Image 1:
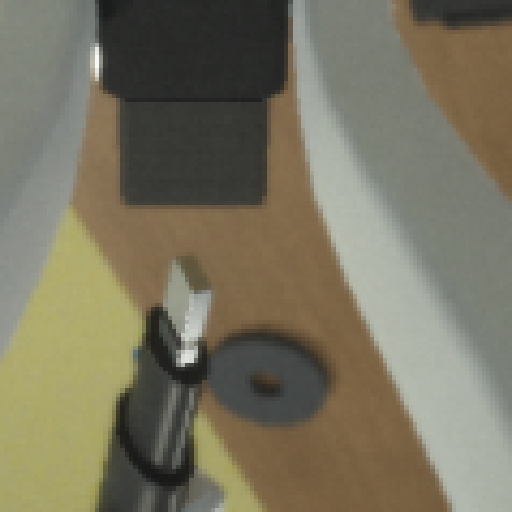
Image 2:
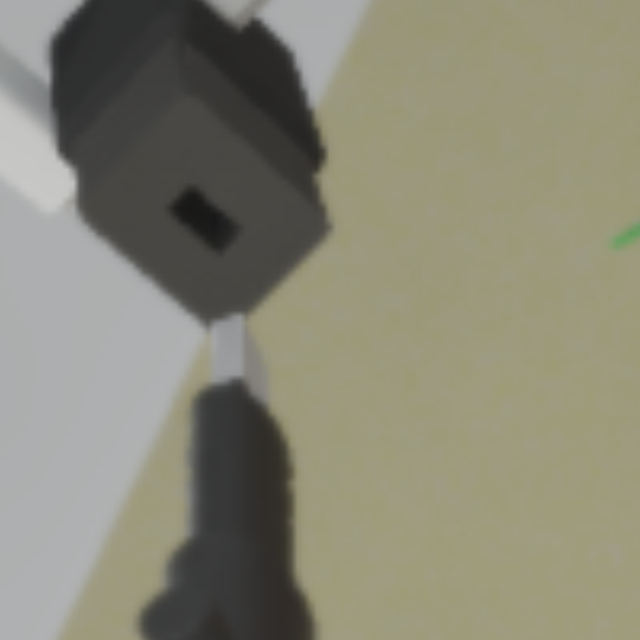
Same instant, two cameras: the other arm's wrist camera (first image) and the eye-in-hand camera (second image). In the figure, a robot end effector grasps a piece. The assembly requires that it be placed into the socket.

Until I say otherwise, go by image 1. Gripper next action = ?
Swing the piece's rear end 9° to the right, pivoting on its tip. Turn it 24° anticlockwise, as seen from its rear end. Shift the piece 1.2 mm nearer to the camera. Then push it straight in.
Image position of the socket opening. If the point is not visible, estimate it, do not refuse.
[193, 145]
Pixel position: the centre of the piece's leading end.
[193, 273]
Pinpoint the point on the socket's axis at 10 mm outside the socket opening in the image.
[193, 213]
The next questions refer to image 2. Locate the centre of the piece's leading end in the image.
[240, 346]
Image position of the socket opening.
[206, 221]
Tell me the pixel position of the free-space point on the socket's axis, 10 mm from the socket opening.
[216, 273]
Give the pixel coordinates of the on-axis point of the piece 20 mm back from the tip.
[241, 510]
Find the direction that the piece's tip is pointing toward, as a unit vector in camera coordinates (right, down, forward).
[-0.01, -0.74, 0.68]
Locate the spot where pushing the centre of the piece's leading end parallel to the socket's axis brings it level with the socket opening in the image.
[216, 230]
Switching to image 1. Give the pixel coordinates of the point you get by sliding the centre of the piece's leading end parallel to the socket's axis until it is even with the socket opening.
[193, 137]
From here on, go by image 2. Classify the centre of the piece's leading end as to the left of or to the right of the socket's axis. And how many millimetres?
0.7 mm right
